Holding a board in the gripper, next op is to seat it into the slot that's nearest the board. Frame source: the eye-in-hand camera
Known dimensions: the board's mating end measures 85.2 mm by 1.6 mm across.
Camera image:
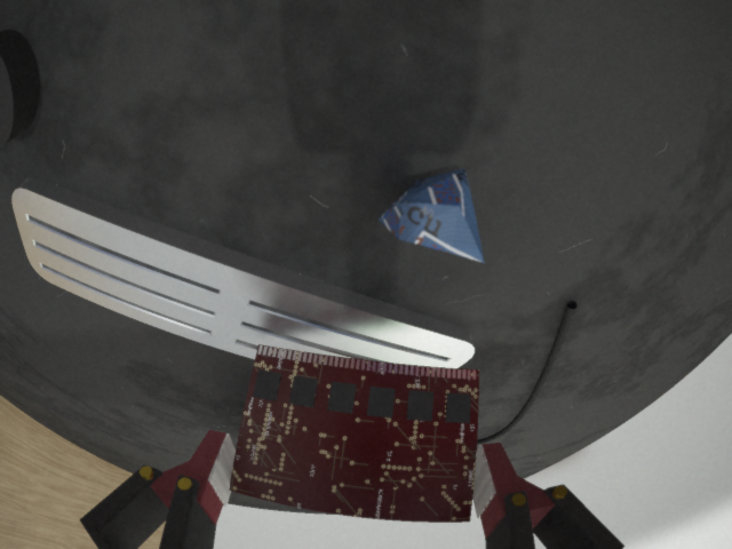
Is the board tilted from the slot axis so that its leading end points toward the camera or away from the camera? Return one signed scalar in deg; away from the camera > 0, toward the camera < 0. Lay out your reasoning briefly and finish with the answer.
If it were straight, the board would be seen about 60° from end-on
It's seen about 75° from end-on
Its rear end leans 75 - 60 = 15° away from the camera, so its leading end points toward the camera
=> -15
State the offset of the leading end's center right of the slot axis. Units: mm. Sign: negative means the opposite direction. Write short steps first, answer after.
Leading end at [367, 360], slot at [361, 337]
Gap along the axis ≈ 8.2 mm
Pushed straight in, it lands at [367, 342]
Its miss has a component of 6.2 px right
Scale that way ≈ 2.62 px/mm
Offset = 6.2 / 2.62 = 2.4 mm
=> 2.4
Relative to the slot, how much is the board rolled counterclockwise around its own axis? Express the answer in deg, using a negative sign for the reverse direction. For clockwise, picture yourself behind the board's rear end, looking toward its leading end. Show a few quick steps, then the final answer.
Across its leading end, its midline runs from [263, 345] to [473, 369]
Matched to the slot, that would run from [261, 330] to [451, 379]
So it's rolled about 27° counterclockwise
=> 27
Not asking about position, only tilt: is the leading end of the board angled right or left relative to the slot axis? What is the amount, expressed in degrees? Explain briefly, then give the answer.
Leading end at [367, 360]
50 mm back along its center line: [350, 494]
If it were straight, that would be at [370, 496]
The difference has a component of 21.2 px left
At about 3.11 px/mm, that's 21.2 / 3.11 = 6.8 mm
Its rear end leans asin(6.8 / 50) = 8° that way, so its leading end points right
=> right, 8°
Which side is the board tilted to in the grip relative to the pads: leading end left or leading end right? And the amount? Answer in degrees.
right, 5°
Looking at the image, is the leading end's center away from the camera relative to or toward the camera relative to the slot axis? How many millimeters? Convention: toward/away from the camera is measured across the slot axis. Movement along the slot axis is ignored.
away, 3.6 mm
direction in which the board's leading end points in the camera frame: [0.12, -0.86, 0.50]
